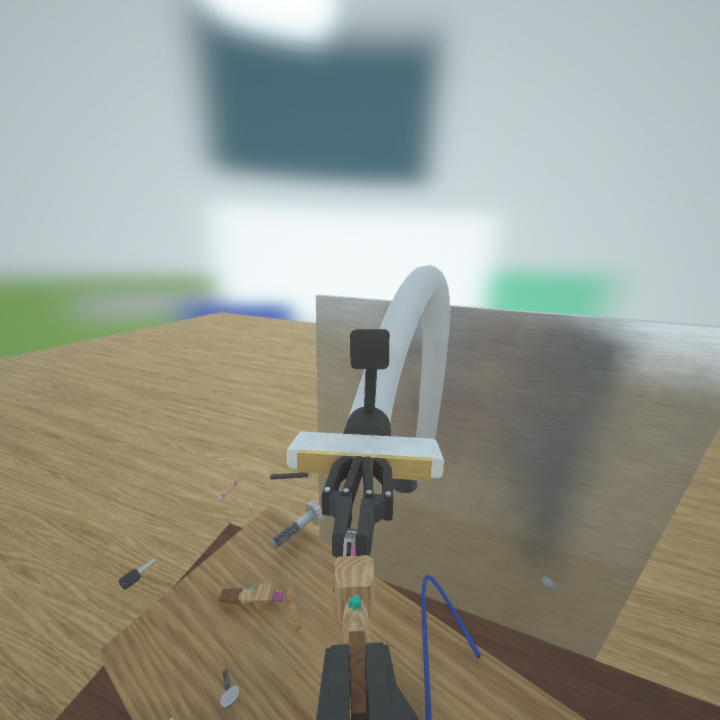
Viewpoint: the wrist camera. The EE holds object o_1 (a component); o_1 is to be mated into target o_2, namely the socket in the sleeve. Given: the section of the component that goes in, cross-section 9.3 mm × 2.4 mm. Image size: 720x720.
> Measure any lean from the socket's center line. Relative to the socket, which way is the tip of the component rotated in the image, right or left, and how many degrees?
Left, 11 degrees
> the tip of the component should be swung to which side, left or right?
right
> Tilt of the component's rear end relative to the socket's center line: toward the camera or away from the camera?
Away
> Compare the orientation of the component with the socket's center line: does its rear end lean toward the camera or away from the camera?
Away
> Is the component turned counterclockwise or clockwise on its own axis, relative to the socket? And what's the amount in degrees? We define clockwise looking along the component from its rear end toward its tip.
Counterclockwise, 4°
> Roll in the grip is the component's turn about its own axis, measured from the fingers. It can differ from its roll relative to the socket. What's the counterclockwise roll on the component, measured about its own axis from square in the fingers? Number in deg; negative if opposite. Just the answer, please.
0
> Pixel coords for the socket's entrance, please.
[348, 551]
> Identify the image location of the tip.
[353, 554]
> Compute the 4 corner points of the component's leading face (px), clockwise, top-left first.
[351, 547], [355, 546], [355, 561], [351, 561]
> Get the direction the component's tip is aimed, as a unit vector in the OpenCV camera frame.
[-0.05, 0.00, 1.00]
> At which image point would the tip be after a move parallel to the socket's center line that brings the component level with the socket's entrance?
[353, 552]
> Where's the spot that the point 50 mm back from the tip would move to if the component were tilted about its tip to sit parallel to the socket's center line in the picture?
[342, 597]
